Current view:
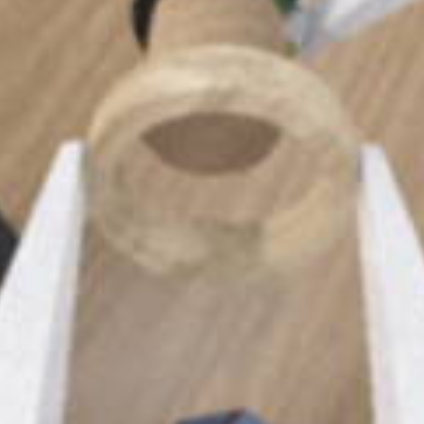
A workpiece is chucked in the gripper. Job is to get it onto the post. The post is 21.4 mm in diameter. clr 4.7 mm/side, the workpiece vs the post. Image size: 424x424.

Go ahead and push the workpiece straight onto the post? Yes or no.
Yes. It's lined up and straight, so guide it straight on.
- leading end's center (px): [222, 150]
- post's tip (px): [209, 130]
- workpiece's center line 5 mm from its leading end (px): [221, 174]
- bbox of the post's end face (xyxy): [145, 80, 273, 175]
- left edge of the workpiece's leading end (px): [90, 140]
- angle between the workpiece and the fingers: 2°
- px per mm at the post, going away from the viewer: 5.1
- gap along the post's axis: 2 mm
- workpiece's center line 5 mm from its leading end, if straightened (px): [221, 174]
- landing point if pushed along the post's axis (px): [223, 139]
